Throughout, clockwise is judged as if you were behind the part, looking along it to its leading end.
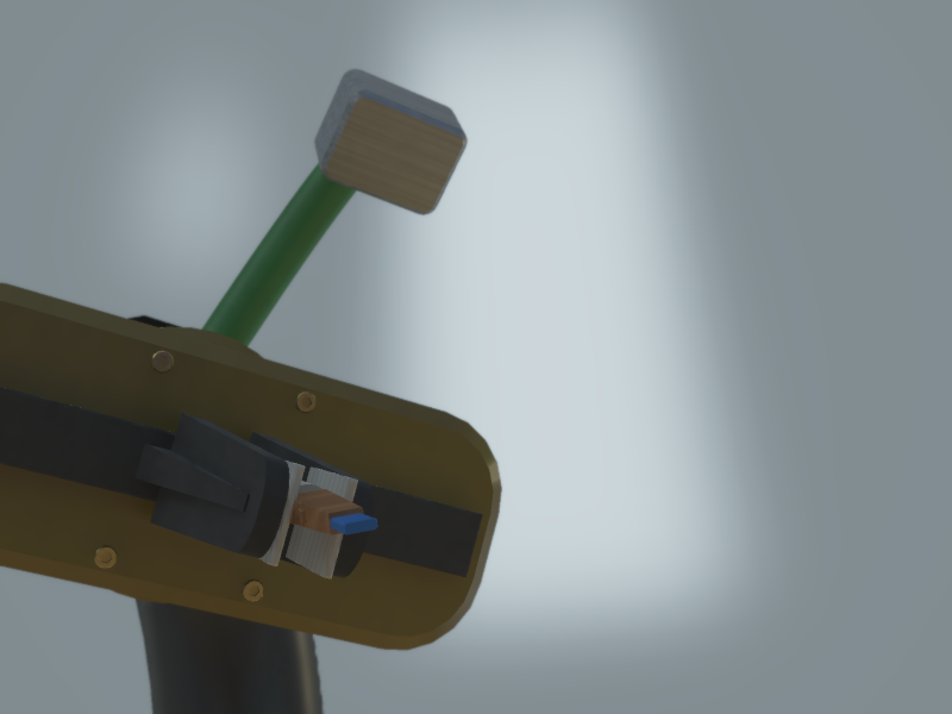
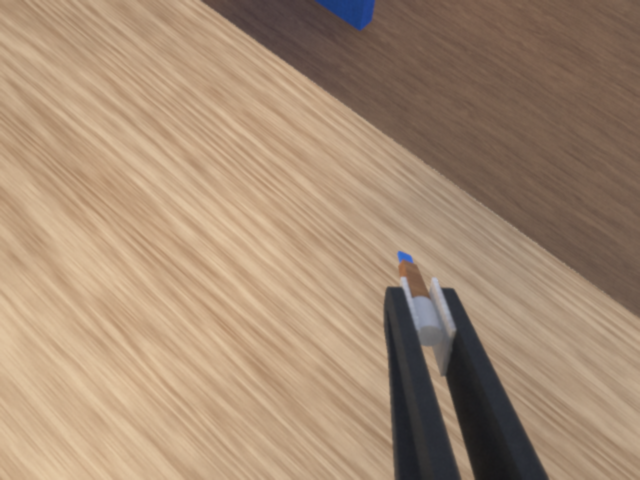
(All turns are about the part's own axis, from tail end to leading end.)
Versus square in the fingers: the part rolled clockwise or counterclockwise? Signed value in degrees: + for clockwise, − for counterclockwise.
24
